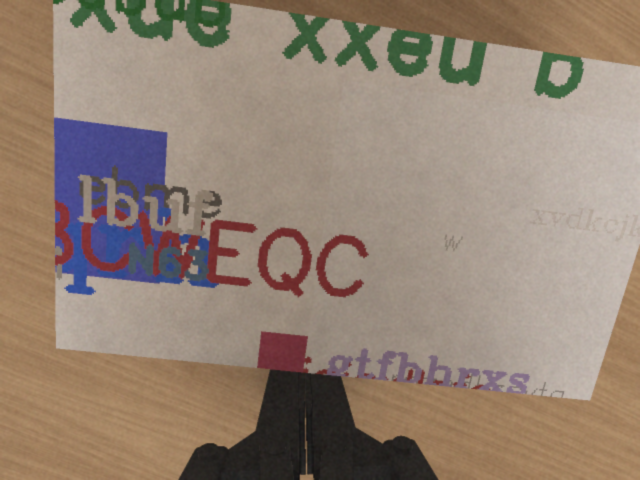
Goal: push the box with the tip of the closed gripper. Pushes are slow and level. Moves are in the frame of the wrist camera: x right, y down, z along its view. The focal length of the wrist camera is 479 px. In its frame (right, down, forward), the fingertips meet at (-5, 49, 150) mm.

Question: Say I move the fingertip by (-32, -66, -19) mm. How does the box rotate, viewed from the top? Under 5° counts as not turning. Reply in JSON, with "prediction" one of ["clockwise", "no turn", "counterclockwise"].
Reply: {"prediction": "clockwise"}

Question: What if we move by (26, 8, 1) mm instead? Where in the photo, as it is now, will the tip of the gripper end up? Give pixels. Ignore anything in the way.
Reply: (388, 420)
